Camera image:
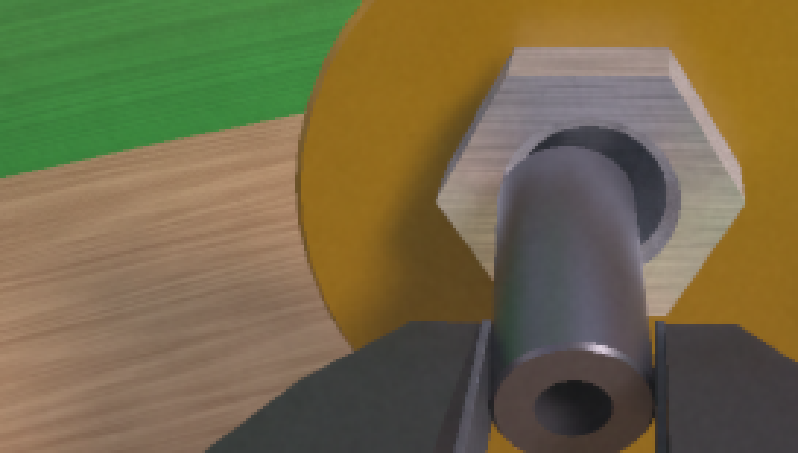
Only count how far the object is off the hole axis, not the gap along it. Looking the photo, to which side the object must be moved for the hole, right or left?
Right

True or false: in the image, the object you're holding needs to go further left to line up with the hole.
False

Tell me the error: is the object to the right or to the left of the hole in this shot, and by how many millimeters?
To the left, 2 millimeters

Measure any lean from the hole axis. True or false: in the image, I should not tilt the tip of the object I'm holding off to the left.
True

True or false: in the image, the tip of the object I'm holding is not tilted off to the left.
False

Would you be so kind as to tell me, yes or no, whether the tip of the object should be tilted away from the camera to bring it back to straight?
Yes

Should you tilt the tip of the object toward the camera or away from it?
away
